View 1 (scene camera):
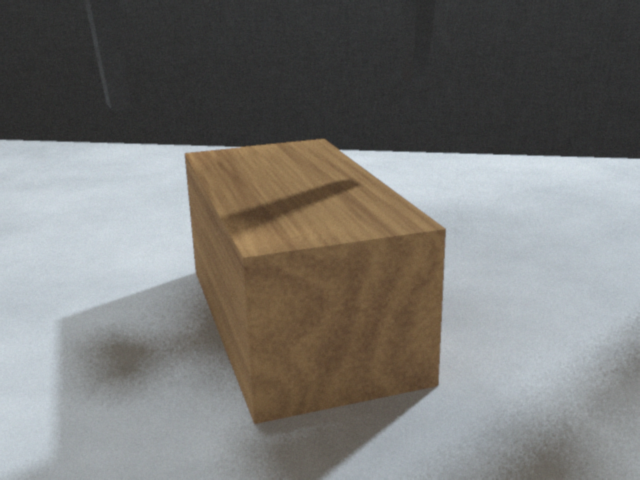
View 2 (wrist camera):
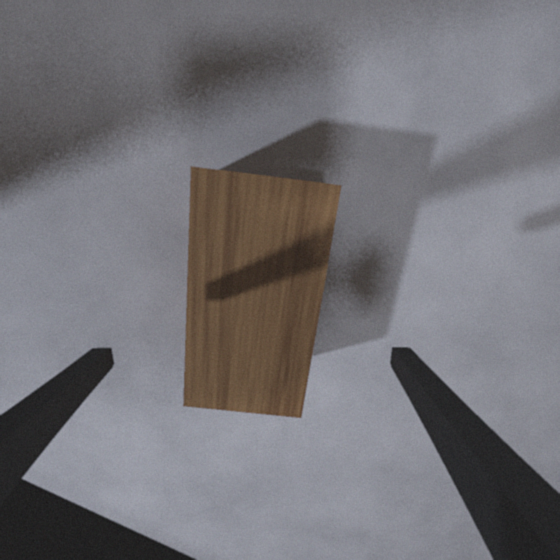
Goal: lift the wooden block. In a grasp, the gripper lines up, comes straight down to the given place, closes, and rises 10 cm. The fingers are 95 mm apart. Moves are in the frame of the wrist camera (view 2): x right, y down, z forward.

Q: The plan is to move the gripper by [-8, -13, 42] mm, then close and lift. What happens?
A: It's held firmly, and lifts cleanly.
